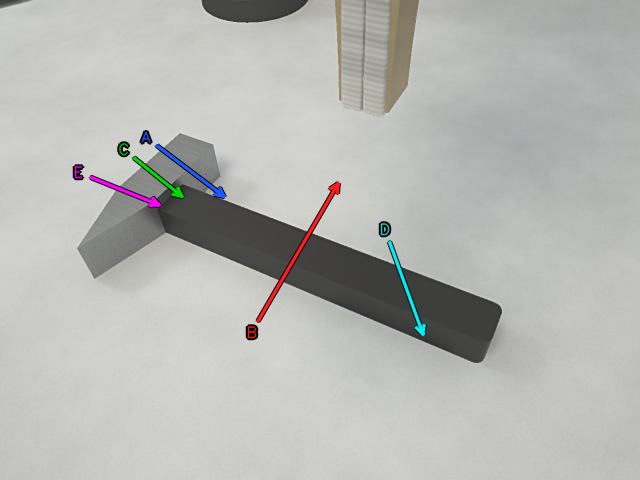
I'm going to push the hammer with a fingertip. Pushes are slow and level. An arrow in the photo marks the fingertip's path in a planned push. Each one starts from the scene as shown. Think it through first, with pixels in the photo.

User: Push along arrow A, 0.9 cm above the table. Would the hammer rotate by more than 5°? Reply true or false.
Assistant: Center of mass: [175, 201]
Path: [157, 145] to [223, 196]
Looking along the push, its line passes 2.0 cm left of the center of mass.
Pushing on the left turns it clockwise.
Answer: true

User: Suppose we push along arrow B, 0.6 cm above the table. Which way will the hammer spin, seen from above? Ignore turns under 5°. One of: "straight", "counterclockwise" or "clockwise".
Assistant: Center of mass: [175, 201]
Path: [258, 320] to [337, 183]
Looking along the push, its line passes 7.0 cm right of the center of mass.
Pushing on the right turns it counterclockwise.
Answer: counterclockwise
